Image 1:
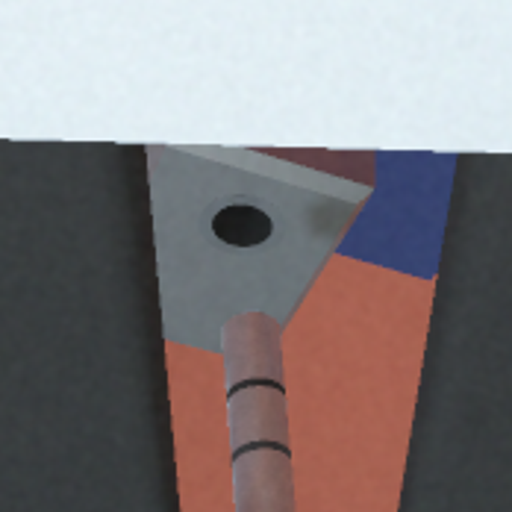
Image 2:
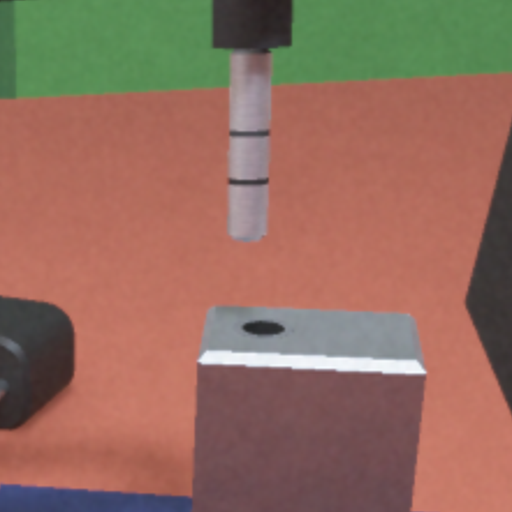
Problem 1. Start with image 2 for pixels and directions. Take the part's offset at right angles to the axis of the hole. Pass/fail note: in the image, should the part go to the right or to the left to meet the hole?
To the right
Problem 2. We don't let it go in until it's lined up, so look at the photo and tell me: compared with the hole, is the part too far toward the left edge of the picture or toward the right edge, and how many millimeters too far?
Toward the left edge, 3 mm
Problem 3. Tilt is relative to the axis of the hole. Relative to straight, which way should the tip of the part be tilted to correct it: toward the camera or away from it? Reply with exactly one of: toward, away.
away
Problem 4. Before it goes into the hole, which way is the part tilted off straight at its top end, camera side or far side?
Far side
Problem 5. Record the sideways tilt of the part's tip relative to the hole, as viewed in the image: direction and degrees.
Right, 2°
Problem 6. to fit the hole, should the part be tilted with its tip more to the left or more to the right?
left
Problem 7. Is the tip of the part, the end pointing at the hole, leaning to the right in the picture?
Yes
